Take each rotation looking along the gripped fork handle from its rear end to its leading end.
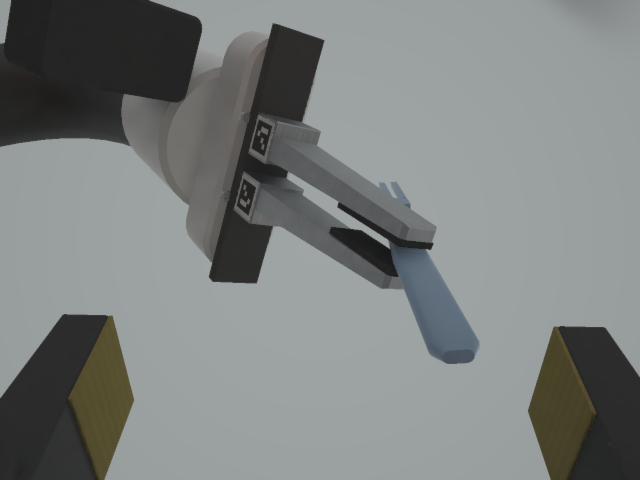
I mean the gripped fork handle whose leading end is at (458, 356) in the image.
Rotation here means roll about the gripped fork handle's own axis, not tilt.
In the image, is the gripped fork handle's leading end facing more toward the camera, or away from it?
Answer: toward
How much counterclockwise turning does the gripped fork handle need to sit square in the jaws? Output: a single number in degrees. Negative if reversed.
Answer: 19
